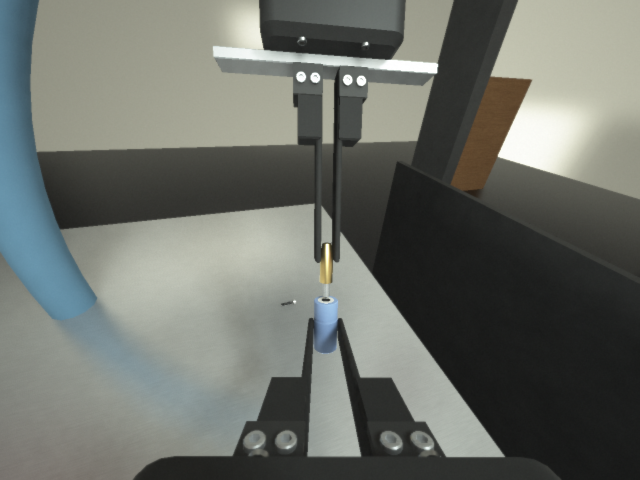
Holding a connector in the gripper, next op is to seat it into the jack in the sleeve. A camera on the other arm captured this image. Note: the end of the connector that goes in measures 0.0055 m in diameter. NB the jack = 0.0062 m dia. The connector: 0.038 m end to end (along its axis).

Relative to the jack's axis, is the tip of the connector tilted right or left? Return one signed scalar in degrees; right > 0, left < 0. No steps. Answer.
0.0
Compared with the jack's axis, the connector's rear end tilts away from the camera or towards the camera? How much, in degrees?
0.0°
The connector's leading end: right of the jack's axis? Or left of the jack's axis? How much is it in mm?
0 mm
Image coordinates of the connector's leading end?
(325, 296)
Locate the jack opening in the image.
(325, 299)
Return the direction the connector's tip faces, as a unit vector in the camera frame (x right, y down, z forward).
[-0.01, 0.99, 0.15]
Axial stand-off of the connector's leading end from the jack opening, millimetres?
2 mm
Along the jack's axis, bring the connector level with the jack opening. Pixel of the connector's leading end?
(325, 299)
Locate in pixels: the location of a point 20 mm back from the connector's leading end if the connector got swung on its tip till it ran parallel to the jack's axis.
(326, 269)
